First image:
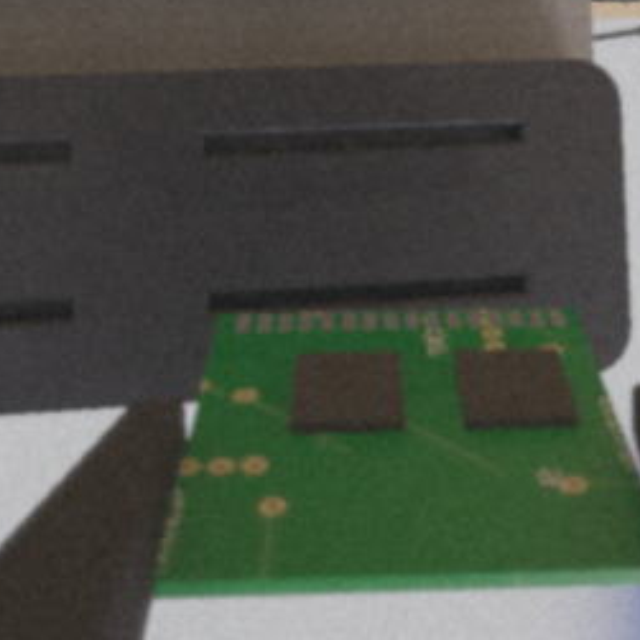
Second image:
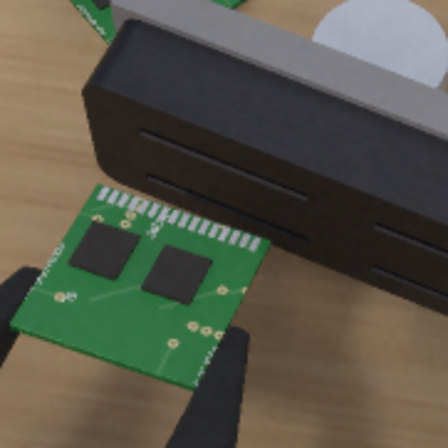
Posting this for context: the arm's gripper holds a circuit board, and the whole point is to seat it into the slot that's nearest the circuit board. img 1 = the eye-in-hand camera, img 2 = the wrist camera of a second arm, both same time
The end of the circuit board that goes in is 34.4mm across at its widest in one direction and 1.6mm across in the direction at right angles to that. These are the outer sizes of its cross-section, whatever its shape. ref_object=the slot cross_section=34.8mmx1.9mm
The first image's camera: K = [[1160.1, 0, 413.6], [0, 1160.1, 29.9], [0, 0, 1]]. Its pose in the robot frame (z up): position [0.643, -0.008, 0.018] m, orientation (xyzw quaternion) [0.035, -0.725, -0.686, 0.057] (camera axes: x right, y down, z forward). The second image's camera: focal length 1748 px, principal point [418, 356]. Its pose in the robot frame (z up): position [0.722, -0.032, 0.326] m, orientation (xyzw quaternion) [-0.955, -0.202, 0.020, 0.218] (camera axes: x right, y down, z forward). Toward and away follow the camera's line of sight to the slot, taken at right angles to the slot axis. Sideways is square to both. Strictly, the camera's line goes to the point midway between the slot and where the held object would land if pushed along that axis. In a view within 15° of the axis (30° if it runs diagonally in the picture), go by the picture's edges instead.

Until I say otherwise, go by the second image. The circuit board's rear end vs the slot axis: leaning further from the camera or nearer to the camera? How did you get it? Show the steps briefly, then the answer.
If it were straight, the circuit board would be seen about 65° from end-on
It's seen about 49° from end-on
Its rear end leans 65 - 49 = 16° nearer to the camera, so its leading end points further from the camera
Final answer: nearer
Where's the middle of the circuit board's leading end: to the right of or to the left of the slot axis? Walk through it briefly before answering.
Leading end at [184, 214], slot at [222, 163]
Gap along the axis ≈ 13.0 mm
Pushed straight in, it lands at [214, 160]
Its miss has a component of 8.4 px to the left
Scale that way ≈ 5.34 px/mm
Offset = 8.4 / 5.34 = 1.6 mm
Final answer: left
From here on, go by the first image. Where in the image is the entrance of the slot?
[369, 293]
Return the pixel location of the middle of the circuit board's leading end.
[398, 317]
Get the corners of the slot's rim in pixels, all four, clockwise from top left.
[207, 293], [526, 275], [527, 293], [207, 311]
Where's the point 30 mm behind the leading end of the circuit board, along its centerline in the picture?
[412, 508]
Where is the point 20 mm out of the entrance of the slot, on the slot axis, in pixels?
[389, 330]
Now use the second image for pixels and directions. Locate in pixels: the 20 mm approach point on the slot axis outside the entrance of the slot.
[175, 248]
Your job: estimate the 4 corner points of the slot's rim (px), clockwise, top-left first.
[139, 128], [305, 194], [305, 199], [140, 133]
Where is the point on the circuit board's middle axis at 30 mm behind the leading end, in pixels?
[120, 326]
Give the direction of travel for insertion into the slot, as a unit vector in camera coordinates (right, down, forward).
[0.39, -0.82, 0.41]
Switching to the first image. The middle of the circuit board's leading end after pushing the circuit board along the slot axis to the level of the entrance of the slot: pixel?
[384, 294]
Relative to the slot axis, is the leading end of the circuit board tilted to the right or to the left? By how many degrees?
right, 4°
